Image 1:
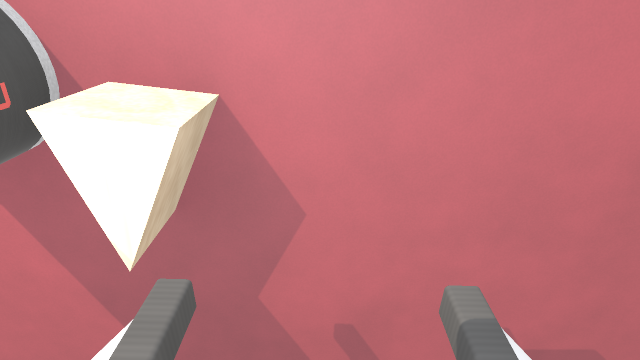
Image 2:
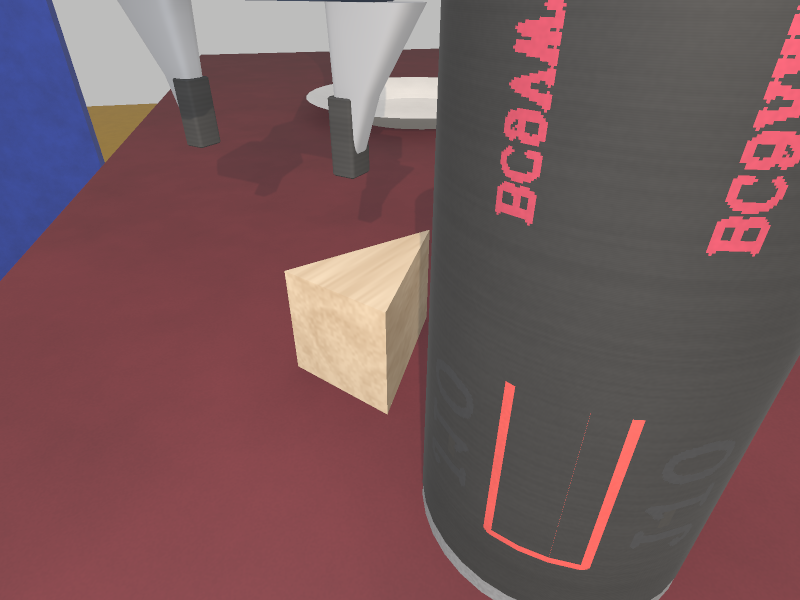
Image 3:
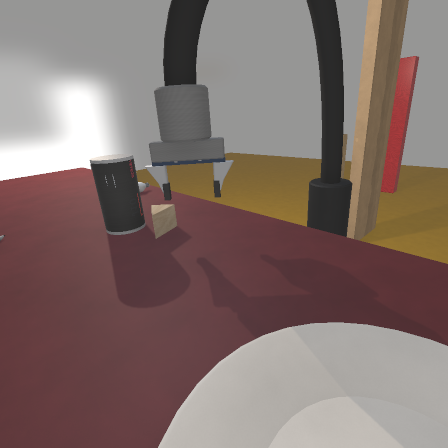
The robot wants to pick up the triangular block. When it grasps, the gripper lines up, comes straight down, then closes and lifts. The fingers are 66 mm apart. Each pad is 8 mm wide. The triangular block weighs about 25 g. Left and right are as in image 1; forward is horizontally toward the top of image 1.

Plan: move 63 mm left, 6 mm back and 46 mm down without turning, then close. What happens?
It's held firmly, and lifts cleanly.

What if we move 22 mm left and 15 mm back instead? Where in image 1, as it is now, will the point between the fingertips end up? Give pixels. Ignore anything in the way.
(242, 333)

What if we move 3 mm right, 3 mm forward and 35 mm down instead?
(328, 214)

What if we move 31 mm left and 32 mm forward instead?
(181, 191)
